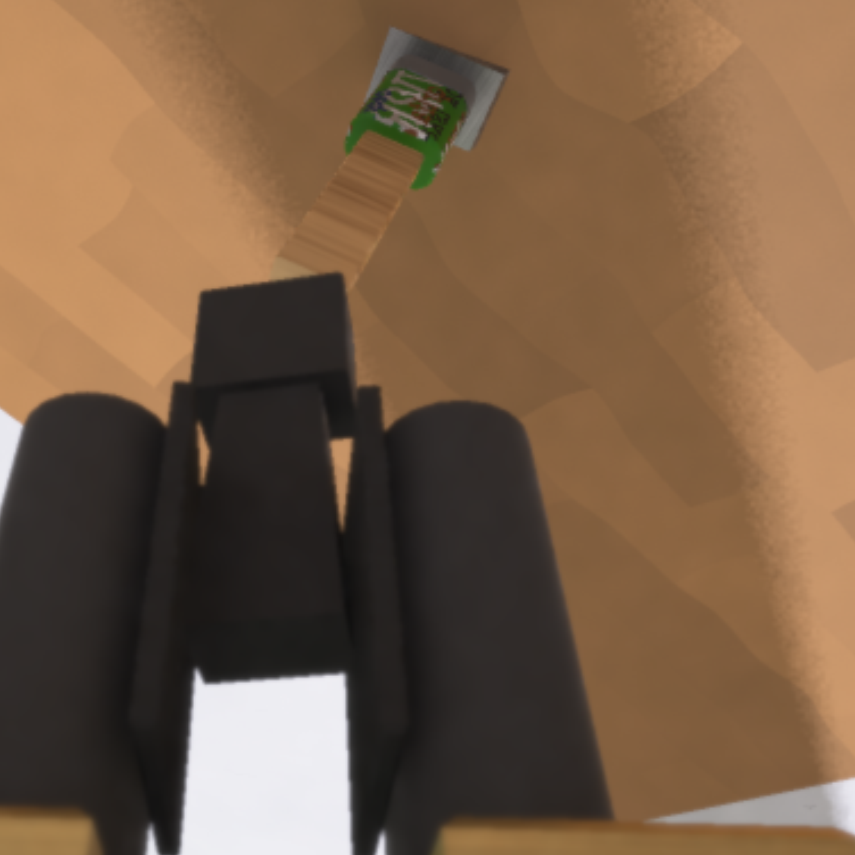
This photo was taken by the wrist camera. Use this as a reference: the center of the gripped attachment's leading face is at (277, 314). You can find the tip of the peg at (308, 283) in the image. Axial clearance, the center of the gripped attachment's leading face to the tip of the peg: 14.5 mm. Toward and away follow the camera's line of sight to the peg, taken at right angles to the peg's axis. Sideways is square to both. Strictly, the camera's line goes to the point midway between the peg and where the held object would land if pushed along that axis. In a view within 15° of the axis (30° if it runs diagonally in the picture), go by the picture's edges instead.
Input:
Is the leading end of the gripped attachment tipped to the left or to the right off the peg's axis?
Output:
Left
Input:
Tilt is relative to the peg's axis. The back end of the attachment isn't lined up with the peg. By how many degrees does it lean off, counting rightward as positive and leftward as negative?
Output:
+19.8°
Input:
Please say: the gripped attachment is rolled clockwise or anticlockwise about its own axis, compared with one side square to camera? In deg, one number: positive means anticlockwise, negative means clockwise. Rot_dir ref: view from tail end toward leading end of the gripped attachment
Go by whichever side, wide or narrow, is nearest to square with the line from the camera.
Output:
11.4
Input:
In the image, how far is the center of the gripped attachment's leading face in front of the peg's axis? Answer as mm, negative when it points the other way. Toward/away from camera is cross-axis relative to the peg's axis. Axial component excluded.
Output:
4.9
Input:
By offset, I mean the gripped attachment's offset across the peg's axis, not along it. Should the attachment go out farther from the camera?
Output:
Yes
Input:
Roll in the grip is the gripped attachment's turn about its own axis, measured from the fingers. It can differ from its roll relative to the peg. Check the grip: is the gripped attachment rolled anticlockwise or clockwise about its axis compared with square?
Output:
Anticlockwise
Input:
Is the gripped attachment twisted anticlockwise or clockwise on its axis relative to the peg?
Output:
Anticlockwise
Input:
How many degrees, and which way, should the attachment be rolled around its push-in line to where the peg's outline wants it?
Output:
25.0° clockwise.
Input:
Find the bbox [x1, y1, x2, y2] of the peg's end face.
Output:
[268, 254, 349, 311]
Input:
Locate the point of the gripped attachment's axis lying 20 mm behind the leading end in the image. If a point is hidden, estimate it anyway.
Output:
(274, 445)
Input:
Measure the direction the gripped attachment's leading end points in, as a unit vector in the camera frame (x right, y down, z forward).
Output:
[0.02, -0.73, 0.68]
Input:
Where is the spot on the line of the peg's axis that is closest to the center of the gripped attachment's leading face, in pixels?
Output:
(267, 347)
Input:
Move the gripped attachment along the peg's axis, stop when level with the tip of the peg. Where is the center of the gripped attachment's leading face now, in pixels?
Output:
(318, 251)
